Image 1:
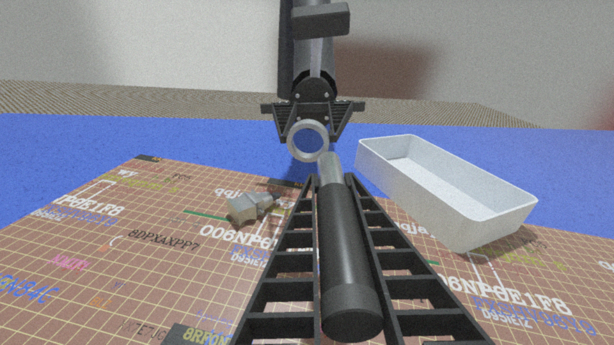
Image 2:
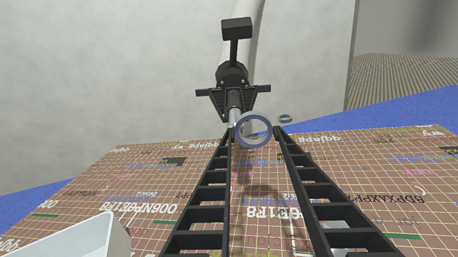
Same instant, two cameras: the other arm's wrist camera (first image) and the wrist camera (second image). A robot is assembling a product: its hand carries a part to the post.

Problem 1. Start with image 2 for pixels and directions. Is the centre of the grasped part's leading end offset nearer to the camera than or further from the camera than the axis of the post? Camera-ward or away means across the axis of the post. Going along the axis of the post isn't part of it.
nearer
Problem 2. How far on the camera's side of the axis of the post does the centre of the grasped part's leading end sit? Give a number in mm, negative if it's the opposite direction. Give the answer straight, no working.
6.7
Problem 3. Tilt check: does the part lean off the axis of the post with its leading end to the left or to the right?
right
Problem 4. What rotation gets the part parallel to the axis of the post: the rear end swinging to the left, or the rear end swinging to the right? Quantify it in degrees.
right, 6 degrees
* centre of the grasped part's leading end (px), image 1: (307, 143)
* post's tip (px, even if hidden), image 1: (328, 160)
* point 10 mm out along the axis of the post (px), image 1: (327, 154)
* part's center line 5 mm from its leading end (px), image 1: (308, 141)
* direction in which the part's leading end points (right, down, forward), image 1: [-0.10, 0.52, -0.85]
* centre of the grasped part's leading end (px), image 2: (253, 127)
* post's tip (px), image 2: (236, 131)
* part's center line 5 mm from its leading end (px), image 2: (253, 130)
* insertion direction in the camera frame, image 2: [-0.01, -0.46, 0.89]
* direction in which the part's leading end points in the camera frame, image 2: [0.09, -0.46, 0.88]
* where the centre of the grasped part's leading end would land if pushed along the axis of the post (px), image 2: (251, 122)
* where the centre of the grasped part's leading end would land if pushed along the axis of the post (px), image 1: (307, 150)
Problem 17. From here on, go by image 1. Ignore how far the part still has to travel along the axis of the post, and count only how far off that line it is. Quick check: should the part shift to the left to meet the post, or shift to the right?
It should shift to the right.
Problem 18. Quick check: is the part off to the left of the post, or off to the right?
It's off to the left.
